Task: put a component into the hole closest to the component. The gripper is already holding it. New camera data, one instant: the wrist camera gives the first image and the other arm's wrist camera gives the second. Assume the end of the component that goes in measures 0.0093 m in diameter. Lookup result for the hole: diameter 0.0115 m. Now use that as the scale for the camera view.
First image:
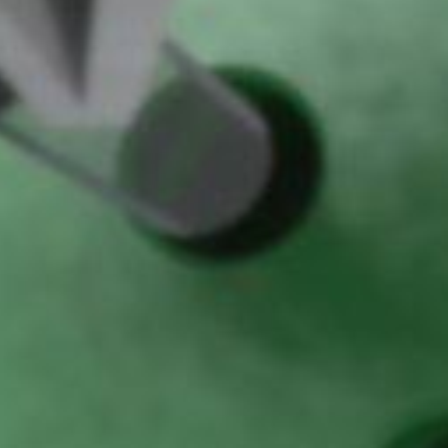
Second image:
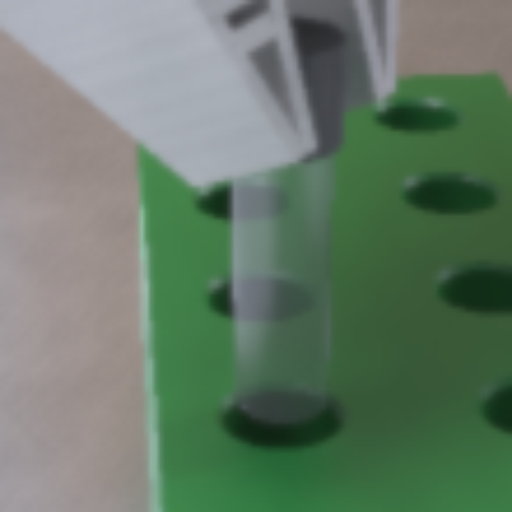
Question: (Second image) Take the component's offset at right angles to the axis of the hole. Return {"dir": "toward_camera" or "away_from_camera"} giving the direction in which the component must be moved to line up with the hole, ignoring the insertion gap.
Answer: {"dir": "away_from_camera"}
